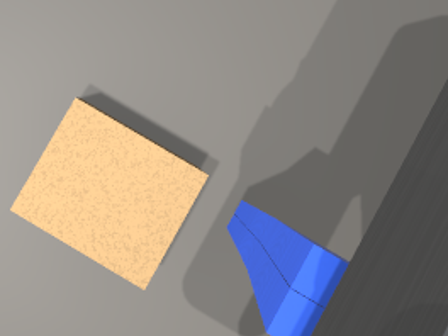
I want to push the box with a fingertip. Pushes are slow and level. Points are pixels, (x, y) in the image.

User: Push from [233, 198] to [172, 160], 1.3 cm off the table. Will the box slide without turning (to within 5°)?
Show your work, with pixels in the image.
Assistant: In the image, it goes mostly left.
The center of mass is at [109, 186].
The push's line passes above the center of mass.
Pushing left, above the center of mass, turns it counterclockwise.
Answer: No.
